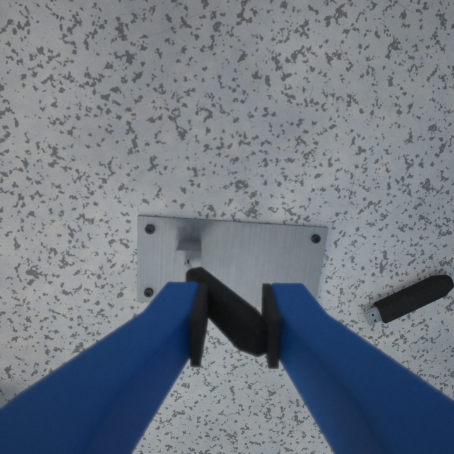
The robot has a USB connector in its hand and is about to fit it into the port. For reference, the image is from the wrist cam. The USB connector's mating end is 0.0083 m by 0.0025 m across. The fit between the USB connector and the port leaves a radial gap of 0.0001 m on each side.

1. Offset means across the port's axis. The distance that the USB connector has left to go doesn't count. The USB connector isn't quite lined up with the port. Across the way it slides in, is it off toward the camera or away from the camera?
toward

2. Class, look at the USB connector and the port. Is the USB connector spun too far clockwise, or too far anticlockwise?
anticlockwise

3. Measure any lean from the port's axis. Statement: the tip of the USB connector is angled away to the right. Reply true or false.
false

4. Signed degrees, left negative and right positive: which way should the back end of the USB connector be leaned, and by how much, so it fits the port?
-26°
